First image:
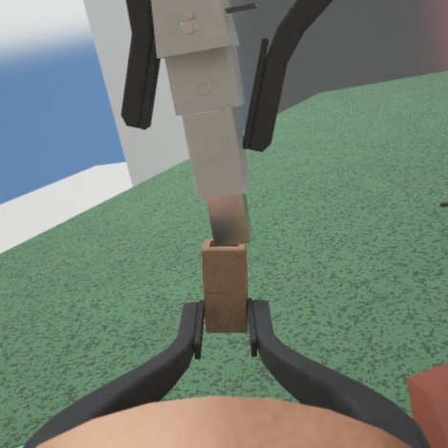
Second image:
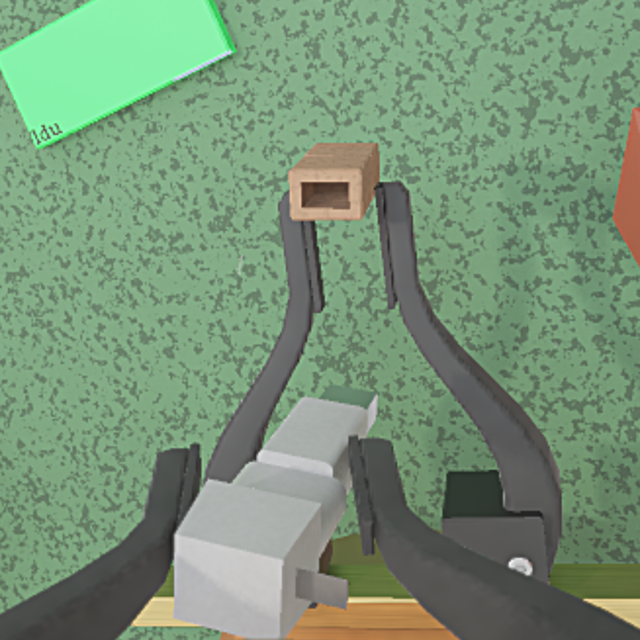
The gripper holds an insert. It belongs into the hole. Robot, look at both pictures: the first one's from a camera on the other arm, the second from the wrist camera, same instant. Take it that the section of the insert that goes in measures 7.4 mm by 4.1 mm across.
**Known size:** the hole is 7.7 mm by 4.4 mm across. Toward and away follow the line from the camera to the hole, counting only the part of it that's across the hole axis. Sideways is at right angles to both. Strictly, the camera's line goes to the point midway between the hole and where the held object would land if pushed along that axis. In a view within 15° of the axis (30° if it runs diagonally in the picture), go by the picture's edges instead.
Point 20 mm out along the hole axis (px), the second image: [301, 227]
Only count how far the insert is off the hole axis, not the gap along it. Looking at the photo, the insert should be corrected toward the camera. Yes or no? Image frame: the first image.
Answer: No
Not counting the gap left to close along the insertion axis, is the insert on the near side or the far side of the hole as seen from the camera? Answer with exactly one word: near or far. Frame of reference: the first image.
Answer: near
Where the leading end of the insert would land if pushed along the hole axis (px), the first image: [236, 292]
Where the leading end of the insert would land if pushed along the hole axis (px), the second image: [363, 371]
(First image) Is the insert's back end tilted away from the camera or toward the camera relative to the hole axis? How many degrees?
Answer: Away, 0.8°
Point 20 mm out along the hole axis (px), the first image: [221, 170]
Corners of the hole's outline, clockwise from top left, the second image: [300, 181], [349, 181], [350, 208], [301, 208]
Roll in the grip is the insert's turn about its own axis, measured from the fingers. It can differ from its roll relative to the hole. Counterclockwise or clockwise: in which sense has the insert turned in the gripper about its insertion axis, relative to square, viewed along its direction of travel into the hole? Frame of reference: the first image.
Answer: Clockwise
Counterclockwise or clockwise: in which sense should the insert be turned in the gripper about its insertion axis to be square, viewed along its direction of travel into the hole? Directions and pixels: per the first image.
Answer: Counterclockwise
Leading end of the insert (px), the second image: [353, 400]
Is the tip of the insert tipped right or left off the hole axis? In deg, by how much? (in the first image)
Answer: Right, 7.6°
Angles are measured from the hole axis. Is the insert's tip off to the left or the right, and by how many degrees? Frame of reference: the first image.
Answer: The right, 7.6°
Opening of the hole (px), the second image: [325, 195]
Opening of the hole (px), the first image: [224, 243]
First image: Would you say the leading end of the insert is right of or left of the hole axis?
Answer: Right
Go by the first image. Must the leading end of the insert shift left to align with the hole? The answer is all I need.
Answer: Yes
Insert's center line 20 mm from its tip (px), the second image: [312, 461]
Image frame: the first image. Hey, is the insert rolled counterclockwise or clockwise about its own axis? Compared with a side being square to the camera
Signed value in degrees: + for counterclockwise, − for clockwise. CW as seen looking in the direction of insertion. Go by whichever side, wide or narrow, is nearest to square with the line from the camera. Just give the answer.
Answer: -12.6
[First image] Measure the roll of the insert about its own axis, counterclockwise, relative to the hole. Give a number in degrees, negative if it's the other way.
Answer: -5.2
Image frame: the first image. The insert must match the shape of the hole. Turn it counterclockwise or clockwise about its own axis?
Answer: Counterclockwise
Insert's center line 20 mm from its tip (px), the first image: [217, 147]
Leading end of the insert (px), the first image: [234, 241]
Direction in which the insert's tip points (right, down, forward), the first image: [0.17, 0.97, 0.19]
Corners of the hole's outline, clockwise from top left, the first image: [210, 240], [239, 240], [238, 246], [209, 246]
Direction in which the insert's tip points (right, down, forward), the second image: [0.32, -0.19, 0.93]
